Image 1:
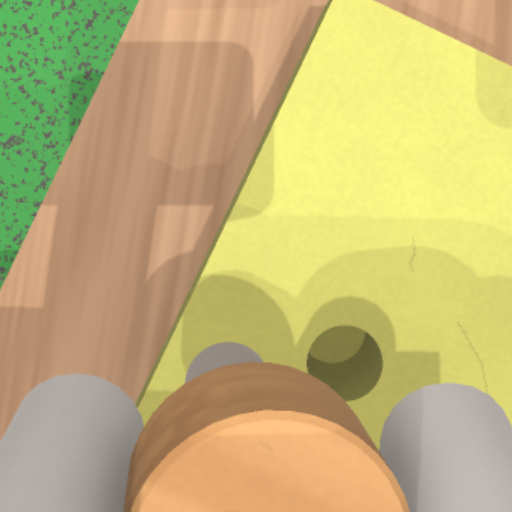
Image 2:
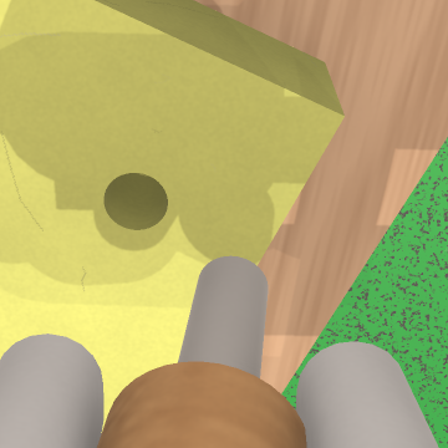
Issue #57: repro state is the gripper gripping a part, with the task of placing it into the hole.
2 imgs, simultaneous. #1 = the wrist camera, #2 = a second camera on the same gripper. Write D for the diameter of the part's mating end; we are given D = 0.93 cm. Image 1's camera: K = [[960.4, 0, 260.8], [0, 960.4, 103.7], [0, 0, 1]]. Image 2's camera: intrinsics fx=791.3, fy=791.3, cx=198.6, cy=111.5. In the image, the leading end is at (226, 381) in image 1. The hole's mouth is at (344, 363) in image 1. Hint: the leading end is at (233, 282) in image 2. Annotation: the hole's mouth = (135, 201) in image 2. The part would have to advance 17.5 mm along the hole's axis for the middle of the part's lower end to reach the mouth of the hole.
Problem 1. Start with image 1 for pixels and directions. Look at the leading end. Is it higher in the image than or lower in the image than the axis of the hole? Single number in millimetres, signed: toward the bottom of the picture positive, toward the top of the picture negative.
-2.6
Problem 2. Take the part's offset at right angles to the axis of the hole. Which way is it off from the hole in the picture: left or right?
Left
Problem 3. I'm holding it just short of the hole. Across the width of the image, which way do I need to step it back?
To the right.
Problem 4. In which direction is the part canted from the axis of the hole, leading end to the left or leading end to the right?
Left
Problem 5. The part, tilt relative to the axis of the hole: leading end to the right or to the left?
Left
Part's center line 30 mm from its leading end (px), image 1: (253, 490)
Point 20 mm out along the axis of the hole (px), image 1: (362, 411)
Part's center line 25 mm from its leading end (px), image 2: (211, 415)
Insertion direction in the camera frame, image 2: [0.04, -0.36, 0.93]
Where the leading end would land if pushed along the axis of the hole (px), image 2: (232, 218)
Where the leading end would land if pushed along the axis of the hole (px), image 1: (229, 343)
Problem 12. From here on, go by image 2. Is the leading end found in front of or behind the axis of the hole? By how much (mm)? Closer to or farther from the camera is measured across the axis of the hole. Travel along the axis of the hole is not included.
Behind, 1.0 mm
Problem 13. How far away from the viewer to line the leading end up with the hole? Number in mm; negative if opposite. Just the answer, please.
-1.0
